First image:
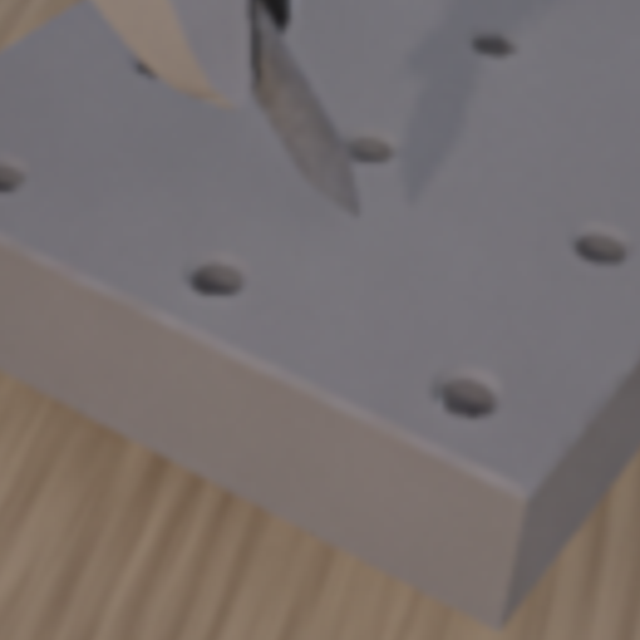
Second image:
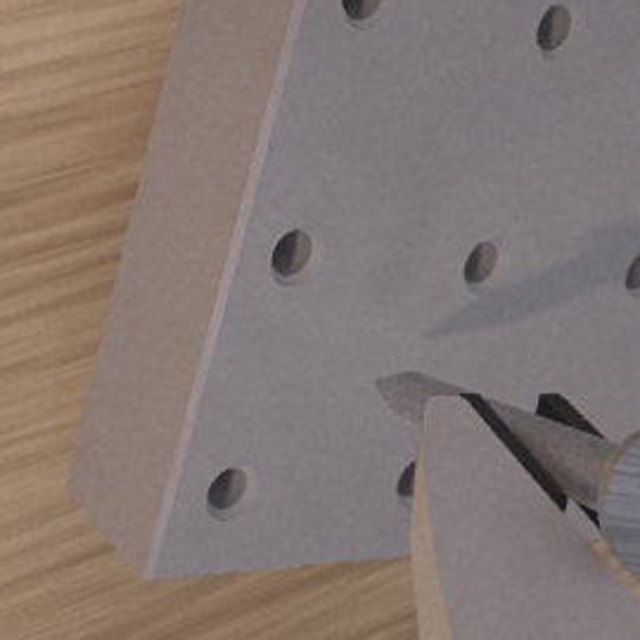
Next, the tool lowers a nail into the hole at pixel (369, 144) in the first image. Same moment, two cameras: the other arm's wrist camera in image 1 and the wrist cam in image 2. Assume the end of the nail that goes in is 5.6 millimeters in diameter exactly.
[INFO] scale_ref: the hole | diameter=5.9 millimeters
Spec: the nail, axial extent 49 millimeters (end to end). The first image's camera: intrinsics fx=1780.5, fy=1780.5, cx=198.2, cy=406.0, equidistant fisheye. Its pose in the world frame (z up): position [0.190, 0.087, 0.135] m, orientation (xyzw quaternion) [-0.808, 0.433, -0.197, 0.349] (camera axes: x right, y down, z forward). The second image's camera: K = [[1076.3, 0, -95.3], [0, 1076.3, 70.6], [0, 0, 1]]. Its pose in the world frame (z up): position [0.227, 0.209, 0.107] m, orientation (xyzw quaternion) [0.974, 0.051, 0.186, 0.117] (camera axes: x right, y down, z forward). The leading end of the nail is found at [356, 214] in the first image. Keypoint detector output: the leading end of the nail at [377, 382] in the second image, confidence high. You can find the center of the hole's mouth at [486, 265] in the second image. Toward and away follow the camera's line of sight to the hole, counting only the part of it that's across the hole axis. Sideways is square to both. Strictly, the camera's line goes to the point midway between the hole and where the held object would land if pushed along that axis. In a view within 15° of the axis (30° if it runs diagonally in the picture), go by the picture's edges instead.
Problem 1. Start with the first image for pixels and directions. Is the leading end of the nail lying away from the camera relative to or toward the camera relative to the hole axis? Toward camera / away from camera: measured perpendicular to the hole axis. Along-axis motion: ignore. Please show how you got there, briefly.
The first image: tip at [356, 214], hole at [369, 144]
The second image: tip at [377, 382], hole at [486, 265]
Let g be the gap along the axis, d the offset away from the first image's camera, and s the offset to the right in the first image
s ≈ -0.7 mm
In the first image it looks -7.6 mm out along the axis: 0.83 g + 0.56 d = -7.6
In the second image it looks 17.8 mm across the axis (down is positive): -0.71 d + 0.7 s = 17.8
Solving: g = 8.2 mm, d = -25.8 mm
So: toward

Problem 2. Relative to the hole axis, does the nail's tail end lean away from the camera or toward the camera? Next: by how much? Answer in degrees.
toward, 12 deg

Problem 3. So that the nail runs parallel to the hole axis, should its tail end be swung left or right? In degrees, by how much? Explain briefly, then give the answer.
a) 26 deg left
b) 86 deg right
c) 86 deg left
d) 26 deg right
Tip at [356, 214]
20 mm back along its center line: [279, 87]
If it were straight, that would be at [370, 54]
The difference has a component of 87.5 px left
At about 10.06 px/mm, that's 87.5 / 10.06 = 8.7 mm
Its tail end leans asin(8.7 / 20) = 26° that way, so its tip points right
So: d
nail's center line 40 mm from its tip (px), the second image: [605, 476]
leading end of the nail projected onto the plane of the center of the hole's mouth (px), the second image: [327, 348]
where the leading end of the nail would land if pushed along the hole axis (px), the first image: [350, 276]
